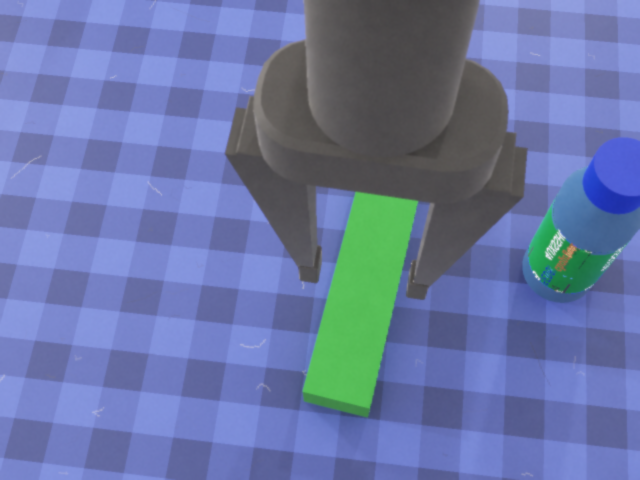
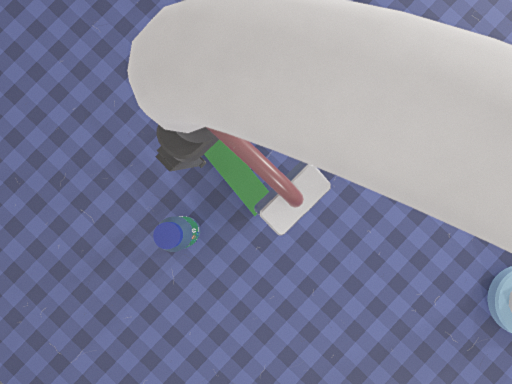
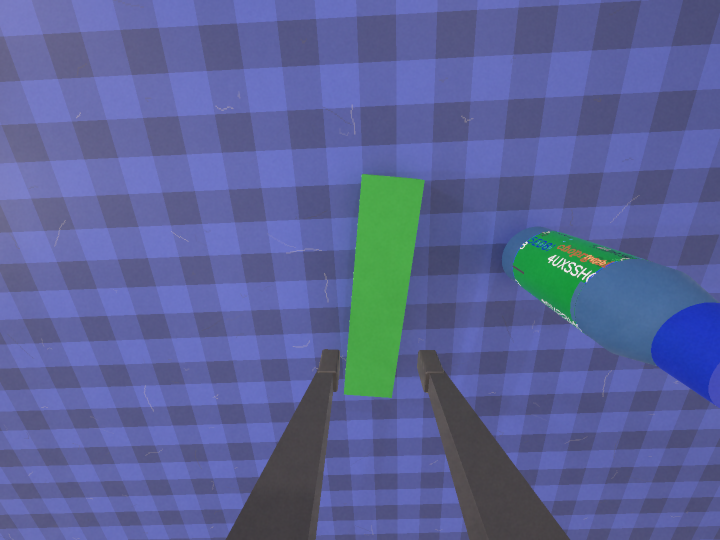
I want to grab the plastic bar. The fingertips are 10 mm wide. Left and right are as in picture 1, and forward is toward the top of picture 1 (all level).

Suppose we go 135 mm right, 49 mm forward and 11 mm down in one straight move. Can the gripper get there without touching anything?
No.
